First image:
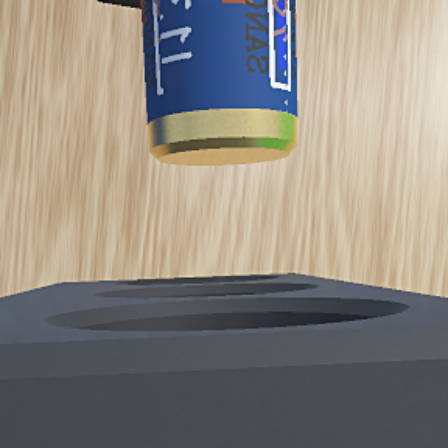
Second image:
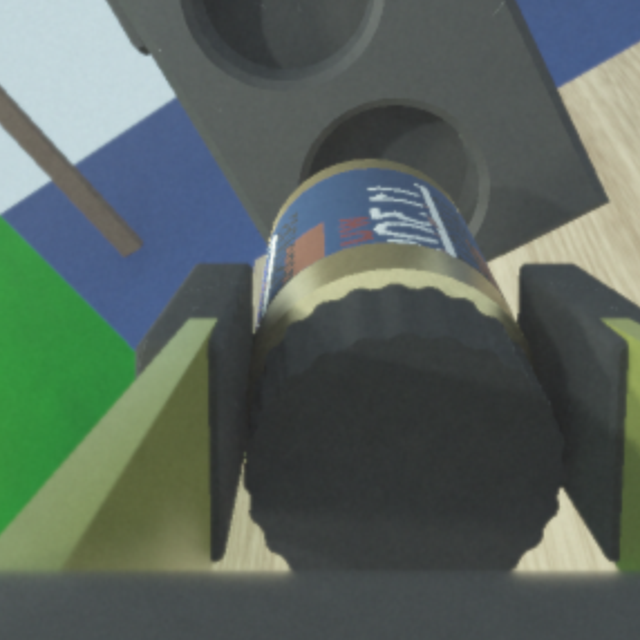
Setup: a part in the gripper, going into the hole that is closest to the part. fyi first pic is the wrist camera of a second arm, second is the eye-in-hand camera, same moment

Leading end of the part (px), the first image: (223, 157)
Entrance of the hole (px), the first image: (197, 280)
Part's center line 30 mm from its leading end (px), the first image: (218, 24)
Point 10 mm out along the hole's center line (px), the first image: (196, 239)
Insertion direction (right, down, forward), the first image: [0.04, 0.99, 0.17]
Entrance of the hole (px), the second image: (393, 192)
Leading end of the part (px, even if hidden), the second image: (367, 251)
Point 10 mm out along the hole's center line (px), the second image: (398, 207)
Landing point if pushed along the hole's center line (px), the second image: (359, 201)
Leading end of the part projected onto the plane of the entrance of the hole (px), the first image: (227, 279)

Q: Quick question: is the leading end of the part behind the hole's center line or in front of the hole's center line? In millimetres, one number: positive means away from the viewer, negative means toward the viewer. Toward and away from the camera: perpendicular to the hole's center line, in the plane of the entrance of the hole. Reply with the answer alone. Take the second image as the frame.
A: +0.3
